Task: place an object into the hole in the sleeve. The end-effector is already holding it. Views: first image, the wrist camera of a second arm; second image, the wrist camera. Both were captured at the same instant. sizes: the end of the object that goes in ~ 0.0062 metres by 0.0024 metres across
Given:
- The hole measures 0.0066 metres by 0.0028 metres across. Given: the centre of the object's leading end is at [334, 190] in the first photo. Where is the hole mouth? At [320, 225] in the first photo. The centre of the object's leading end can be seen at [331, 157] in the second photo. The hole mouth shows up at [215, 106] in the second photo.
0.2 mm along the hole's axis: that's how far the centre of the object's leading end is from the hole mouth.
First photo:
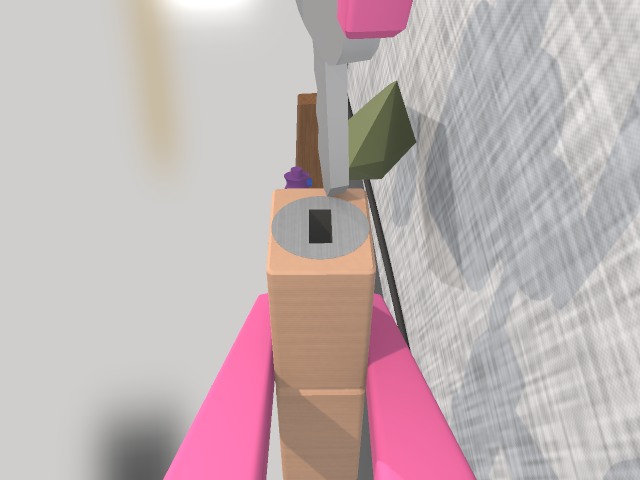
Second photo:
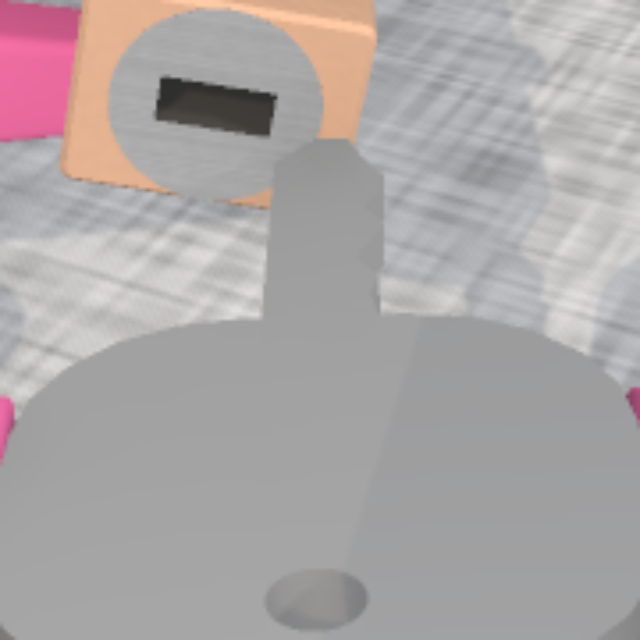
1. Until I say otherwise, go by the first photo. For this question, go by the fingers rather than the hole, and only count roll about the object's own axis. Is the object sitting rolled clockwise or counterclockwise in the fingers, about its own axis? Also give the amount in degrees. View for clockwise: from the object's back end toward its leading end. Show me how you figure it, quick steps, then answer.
Across its leading end, its midline runs from [325, 192] to [343, 188]
Square in the fingers, that would run from [325, 192] to [343, 189]
So it's rolled about 2° counterclockwise
So: counterclockwise, 2°
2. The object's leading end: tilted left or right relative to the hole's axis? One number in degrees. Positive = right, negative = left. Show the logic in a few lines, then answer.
Leading end at [334, 190]
20 mm back along its center line: [328, 48]
If it were straight, that would be at [337, 45]
The difference has a component of 8.7 px left
At about 9.05 px/mm, that's 8.7 / 9.05 = 1.0 mm
Its back end leans asin(1.0 / 20) = 3° that way, so its leading end points right
So: 3
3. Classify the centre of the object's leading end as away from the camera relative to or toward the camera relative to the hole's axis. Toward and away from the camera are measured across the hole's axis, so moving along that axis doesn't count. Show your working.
The first photo: leading end at [334, 190], hole at [320, 225]
The second photo: leading end at [331, 157], hole at [215, 106]
Let g be the gap along the axis, d the offset away from the first photo's camera, and s the offset to the right in the first photo
s ≈ 1.7 mm
In the first photo it looks 4.7 mm out along the axis: 0.77 g + 0.64 d - 0.01 s = 4.7
In the second photo it looks 6.8 mm across the axis (right is positive): 0.99 d - 0.14 s = 6.8
Solving: g = 0.2 mm, d = 7.1 mm
So: away
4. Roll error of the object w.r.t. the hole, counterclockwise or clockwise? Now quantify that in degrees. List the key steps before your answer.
Across its leading end, its midline runs from [325, 192] to [343, 188]
Matched to the hole, that would run from [325, 191] to [343, 190]
So it's rolled about 13° counterclockwise
So: counterclockwise, 13°
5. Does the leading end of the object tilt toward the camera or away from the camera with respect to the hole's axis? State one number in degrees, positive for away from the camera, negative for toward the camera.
3
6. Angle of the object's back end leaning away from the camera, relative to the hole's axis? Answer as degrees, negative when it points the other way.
-3
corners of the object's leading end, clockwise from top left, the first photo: [323, 188], [341, 184], [344, 193], [327, 196]
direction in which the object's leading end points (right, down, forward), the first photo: [0.05, 0.72, 0.69]
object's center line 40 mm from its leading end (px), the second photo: [319, 582]
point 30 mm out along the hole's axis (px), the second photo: [197, 417]
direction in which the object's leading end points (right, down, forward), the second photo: [0.02, -0.45, 0.89]
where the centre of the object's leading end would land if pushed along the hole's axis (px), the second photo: [331, 155]
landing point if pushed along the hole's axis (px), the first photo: [334, 192]
